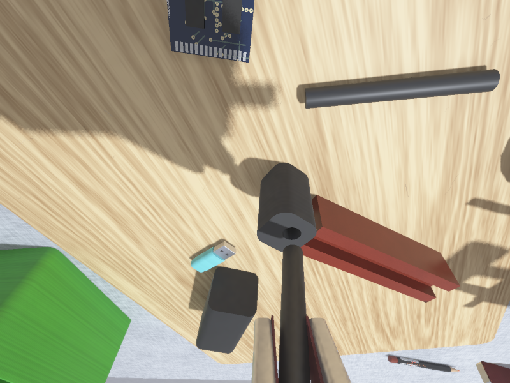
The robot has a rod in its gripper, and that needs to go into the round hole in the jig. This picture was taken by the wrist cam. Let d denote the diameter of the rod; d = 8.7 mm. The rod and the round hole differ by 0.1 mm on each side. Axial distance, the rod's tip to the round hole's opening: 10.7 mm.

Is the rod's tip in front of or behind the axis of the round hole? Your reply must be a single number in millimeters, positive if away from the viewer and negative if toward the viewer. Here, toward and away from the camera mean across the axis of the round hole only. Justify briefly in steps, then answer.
Tip at (292, 252), round hole at (291, 233)
Gap along the axis ≈ 10.7 mm
Pushed straight in, it lands at (291, 233)
Its miss has a component of 0.0 px toward the viewer
Scale that way ≈ 1.41 px/mm
Offset = 0.0 / 1.41 = 0.0 mm
Answer: 0.0
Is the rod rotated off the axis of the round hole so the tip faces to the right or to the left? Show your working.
Tip at (292, 252)
30 mm back along its center line: (293, 313)
If it were straight, that would be at (296, 322)
The difference has a component of 2.8 px to the left
At about 2.93 px/mm, that's 2.8 / 2.93 = 1.0 mm
Its rear end leans asin(1.0 / 30) = 2° that way, so its tip points to the right
Answer: Right
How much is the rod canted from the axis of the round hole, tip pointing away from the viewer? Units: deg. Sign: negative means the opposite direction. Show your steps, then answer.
If it were straight, the rod would be seen about 53° from end-on
It's seen about 42° from end-on
Its rear end leans 53 - 42 = 11° toward the viewer, so its tip points away from the viewer
Answer: 11
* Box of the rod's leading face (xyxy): [282, 244, 302, 259]
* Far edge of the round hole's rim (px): (292, 239)
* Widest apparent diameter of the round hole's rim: 19 px
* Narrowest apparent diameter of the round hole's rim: 12 px
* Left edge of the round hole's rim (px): (282, 234)
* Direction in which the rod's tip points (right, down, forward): [0.10, -0.49, 0.87]
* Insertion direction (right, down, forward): [0.05, -0.64, 0.77]
